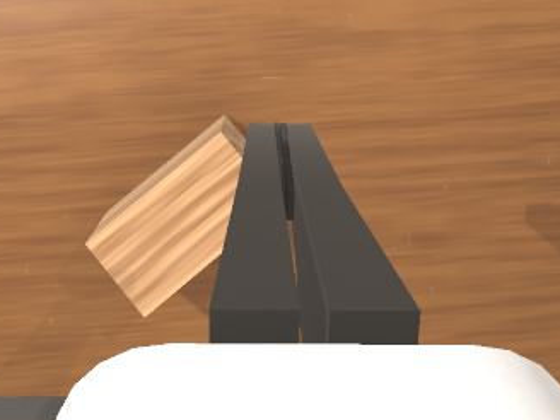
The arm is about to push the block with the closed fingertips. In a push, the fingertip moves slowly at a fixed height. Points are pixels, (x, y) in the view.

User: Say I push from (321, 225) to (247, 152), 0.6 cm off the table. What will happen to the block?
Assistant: It slides, and turns counterclockwise by about 30° (seen from above).
